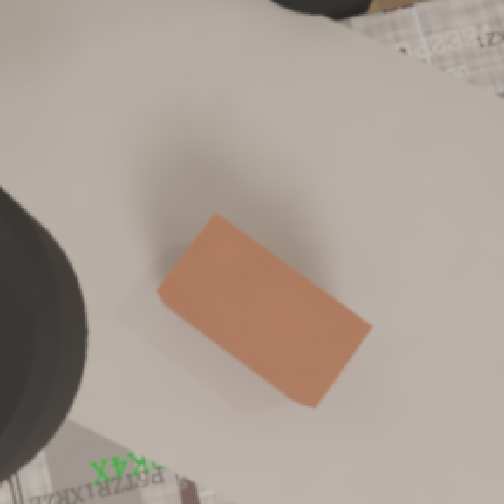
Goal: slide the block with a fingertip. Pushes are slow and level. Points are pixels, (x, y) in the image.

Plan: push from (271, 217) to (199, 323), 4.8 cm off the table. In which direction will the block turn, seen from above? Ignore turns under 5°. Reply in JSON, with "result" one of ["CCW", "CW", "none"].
{"result": "CCW"}
